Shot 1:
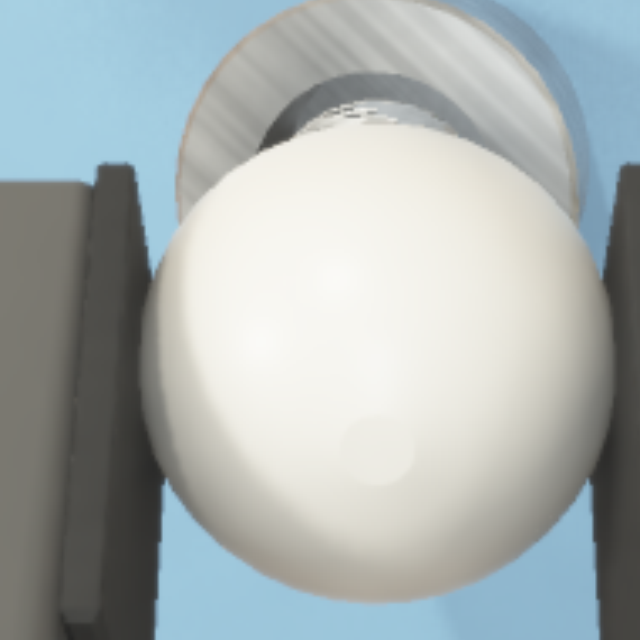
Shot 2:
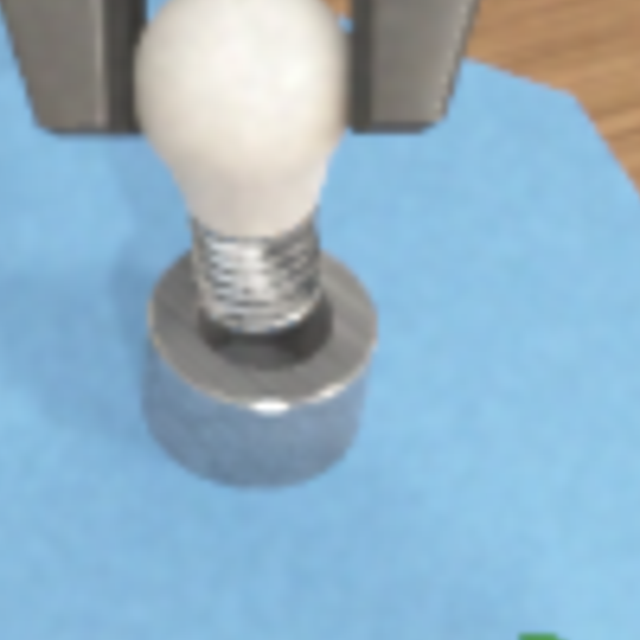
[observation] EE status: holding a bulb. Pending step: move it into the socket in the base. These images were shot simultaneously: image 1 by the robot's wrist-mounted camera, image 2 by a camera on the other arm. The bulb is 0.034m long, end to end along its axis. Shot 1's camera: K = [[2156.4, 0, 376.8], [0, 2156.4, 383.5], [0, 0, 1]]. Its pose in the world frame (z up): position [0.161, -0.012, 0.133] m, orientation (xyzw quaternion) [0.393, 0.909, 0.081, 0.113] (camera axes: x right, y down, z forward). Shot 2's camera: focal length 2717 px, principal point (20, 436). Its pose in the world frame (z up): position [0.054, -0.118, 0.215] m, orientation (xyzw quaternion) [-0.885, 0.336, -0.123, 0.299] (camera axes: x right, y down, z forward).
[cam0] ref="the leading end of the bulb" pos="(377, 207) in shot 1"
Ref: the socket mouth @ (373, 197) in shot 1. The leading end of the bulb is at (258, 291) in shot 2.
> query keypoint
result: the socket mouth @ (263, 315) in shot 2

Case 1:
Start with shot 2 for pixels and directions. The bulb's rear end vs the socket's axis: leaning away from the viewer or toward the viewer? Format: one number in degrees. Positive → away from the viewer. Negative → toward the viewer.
5
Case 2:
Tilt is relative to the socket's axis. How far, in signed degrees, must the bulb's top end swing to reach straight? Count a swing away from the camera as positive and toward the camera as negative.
-5°
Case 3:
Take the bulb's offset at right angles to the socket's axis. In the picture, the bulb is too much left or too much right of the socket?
Too much left
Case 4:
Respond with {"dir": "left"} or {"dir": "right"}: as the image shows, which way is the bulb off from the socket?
{"dir": "left"}
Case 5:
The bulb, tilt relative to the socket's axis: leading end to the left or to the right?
right
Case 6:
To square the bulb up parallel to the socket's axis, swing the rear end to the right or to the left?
right
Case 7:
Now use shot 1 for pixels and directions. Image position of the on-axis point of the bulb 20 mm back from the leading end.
(377, 328)
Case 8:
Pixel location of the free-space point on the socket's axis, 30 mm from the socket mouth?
(265, 312)
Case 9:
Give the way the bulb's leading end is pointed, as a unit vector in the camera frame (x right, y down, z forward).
[0.00, -0.34, 0.94]
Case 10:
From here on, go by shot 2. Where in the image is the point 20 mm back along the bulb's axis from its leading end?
(247, 124)
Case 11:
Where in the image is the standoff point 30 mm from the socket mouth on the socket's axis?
(293, 89)
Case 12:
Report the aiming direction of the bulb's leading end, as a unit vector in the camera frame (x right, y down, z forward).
[0.11, 0.70, 0.71]
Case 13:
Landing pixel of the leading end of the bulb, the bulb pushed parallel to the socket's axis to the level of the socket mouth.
(255, 315)
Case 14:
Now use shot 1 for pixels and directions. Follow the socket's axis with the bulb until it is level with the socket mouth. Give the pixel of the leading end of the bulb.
(386, 197)
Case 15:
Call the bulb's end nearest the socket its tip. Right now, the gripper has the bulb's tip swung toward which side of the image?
Left
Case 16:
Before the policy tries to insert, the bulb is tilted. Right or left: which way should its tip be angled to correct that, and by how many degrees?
Right, 8 degrees
